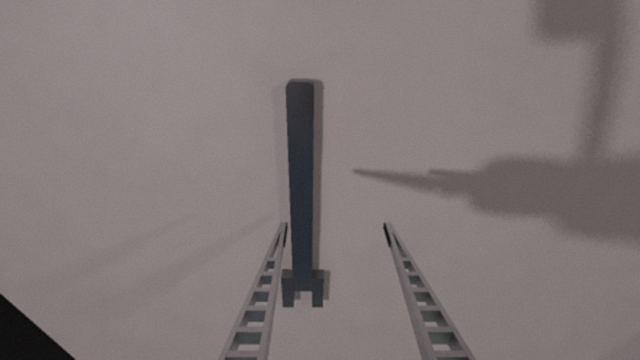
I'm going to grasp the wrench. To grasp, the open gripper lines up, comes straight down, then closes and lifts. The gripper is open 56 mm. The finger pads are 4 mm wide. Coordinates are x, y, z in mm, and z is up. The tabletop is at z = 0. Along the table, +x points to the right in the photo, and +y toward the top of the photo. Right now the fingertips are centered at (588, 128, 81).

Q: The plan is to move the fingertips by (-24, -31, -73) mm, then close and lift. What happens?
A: It's held firmly, and lifts cleanly.

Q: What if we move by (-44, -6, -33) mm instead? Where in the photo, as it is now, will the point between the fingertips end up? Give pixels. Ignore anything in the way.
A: (269, 202)

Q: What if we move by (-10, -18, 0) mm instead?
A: (318, 247)
